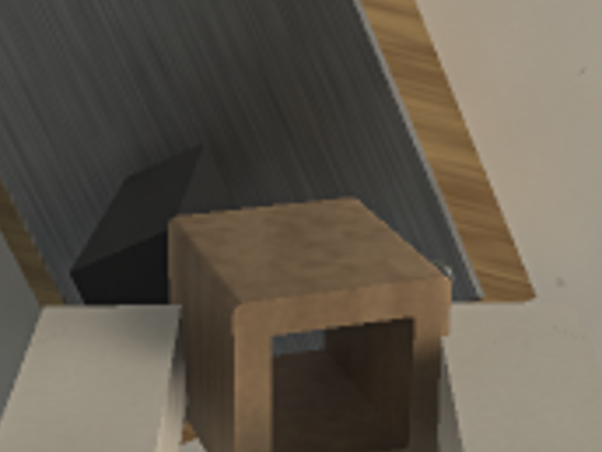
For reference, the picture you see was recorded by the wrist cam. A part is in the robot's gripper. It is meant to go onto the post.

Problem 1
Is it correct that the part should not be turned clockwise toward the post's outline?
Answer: Yes
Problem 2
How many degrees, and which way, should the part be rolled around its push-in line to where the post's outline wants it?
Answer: 23° counterclockwise.
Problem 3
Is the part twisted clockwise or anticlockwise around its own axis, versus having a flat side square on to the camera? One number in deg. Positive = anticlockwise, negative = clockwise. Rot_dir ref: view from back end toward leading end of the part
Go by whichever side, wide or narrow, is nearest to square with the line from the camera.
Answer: -36
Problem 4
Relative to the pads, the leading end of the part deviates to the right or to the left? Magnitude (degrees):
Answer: 20 degrees left
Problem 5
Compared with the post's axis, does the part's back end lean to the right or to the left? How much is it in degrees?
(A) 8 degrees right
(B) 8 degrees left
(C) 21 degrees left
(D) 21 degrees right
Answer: D
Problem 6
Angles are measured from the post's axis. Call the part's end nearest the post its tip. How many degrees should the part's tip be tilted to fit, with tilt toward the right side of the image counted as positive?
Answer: 21°
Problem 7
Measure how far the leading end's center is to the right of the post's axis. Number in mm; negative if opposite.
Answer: +11.2
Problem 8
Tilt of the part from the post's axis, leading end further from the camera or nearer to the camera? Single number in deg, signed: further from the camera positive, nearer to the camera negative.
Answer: -2
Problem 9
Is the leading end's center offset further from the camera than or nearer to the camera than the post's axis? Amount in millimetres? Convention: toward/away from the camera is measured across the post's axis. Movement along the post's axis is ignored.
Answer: 5.1 mm nearer
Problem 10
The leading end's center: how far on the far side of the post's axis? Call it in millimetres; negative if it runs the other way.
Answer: -5.1
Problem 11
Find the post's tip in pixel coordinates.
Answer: (145, 301)
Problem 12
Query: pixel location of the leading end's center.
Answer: (264, 298)
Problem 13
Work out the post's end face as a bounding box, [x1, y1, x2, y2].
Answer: [68, 227, 221, 372]
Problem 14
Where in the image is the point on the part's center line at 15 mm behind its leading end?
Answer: (318, 364)
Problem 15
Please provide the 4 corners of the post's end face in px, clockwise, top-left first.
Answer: (68, 273), (172, 227), (221, 328), (119, 372)
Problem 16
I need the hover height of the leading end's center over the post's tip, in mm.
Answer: 6.4
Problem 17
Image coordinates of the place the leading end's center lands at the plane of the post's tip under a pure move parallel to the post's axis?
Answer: (266, 280)
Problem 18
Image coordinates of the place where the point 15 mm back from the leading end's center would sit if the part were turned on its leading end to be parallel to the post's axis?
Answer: (259, 348)
